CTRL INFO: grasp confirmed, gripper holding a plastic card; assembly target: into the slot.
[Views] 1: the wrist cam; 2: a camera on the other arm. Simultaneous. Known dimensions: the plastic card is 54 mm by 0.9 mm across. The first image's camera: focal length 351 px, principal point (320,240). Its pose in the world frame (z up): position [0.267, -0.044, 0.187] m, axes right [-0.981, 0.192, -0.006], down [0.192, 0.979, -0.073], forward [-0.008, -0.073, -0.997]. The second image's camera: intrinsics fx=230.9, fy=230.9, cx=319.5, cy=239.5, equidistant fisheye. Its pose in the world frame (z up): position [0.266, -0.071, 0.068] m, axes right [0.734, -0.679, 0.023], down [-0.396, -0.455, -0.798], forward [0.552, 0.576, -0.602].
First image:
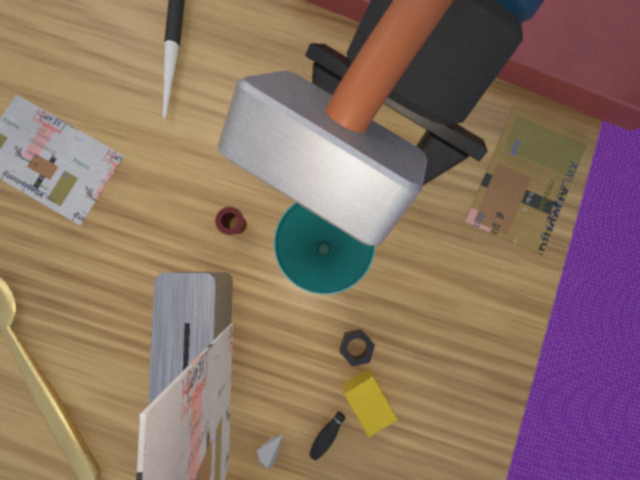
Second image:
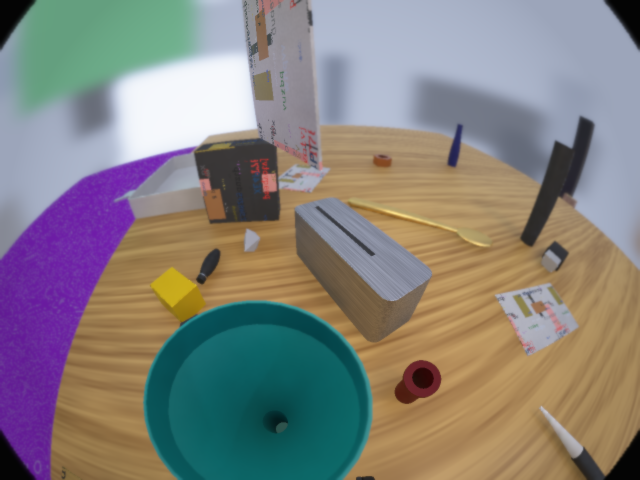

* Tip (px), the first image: (229,393)
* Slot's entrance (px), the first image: (185,376)
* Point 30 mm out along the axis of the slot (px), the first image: (159,397)
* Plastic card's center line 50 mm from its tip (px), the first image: (196,466)
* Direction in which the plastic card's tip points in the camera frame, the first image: [-0.09, 0.07, 0.99]
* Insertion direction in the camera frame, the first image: [0.01, 0.07, 1.00]
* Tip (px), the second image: (282,149)
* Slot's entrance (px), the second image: (341,227)
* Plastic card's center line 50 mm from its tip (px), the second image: (266,12)
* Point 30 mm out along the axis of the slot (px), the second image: (345,178)
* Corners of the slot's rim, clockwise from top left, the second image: (314,207), (318,206), (375,254), (371,256)
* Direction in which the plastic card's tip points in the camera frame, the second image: [0.06, 0.77, 0.64]
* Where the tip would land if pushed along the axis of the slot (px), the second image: (288,259)
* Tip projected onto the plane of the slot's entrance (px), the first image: (255,358)
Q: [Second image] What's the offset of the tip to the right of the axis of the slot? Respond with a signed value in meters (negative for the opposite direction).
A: -0.0268
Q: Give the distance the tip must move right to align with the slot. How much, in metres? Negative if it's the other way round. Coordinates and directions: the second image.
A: 0.0268
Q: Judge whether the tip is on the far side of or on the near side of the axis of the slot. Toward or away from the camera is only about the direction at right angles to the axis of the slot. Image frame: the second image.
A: Near side
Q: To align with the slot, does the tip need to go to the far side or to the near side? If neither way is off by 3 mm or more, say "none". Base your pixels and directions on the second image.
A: Far side
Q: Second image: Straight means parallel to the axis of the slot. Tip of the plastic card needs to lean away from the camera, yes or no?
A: No
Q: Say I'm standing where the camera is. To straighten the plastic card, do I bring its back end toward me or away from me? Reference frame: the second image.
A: Away
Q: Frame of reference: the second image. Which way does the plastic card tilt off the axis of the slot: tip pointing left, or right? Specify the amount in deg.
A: Right, 5°
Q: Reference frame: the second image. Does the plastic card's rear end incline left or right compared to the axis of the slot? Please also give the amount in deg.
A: Left, 5°
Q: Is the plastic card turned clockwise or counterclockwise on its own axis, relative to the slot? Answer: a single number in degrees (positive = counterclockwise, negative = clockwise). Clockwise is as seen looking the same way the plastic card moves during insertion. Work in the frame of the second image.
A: 0
